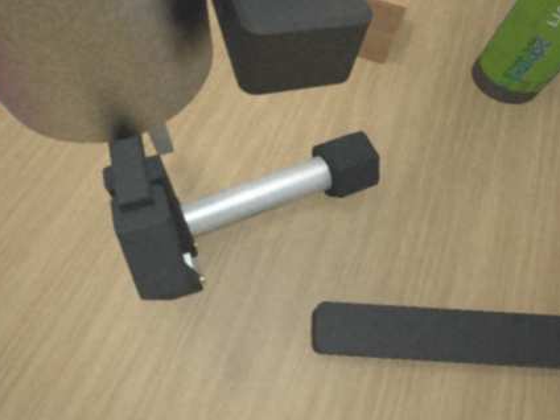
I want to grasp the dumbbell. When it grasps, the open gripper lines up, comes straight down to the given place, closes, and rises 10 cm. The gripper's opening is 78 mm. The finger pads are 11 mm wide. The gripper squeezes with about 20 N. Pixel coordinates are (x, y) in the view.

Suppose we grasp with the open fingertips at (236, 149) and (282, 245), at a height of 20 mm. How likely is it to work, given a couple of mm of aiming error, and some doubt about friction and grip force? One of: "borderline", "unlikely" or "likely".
borderline
